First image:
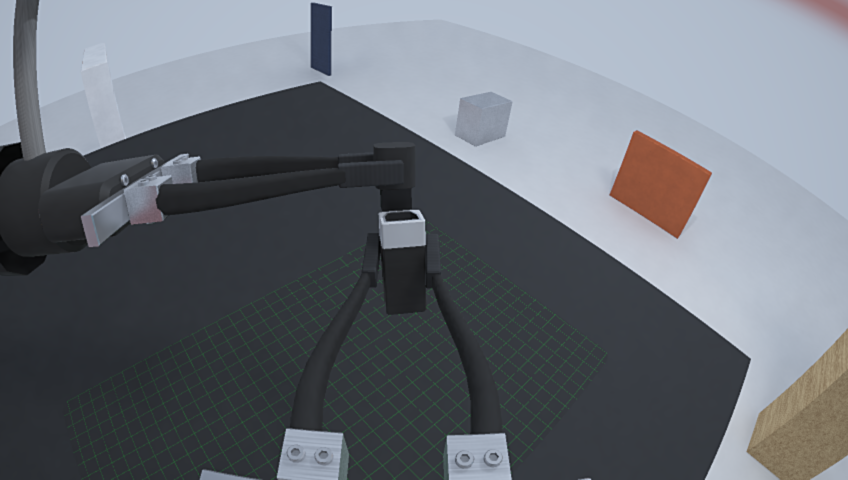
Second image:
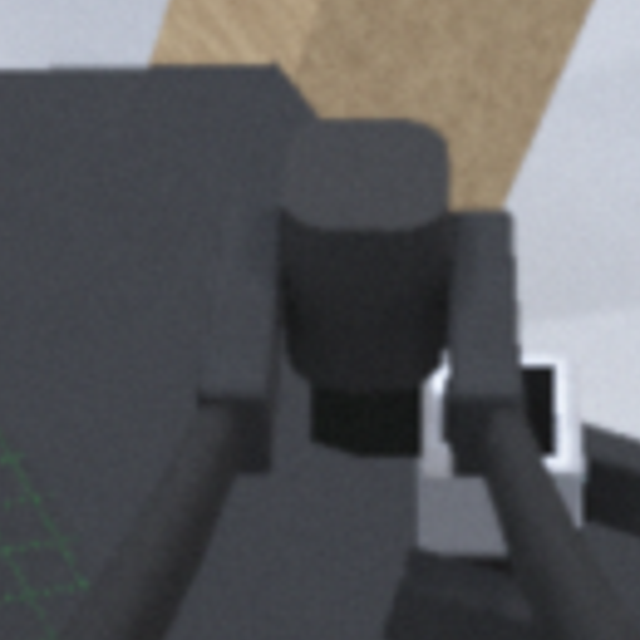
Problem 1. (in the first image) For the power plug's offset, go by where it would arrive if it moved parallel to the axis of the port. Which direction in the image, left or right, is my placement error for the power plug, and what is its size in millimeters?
Left, 2.4 mm

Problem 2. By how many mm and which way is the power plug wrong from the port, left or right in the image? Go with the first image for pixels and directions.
2.4 mm left

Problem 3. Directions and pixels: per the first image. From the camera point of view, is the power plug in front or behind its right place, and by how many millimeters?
Behind, 13.2 mm

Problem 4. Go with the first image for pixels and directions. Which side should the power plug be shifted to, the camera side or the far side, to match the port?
The camera side, 13.2 mm.

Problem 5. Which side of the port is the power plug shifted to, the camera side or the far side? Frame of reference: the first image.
The far side, 13.2 mm.
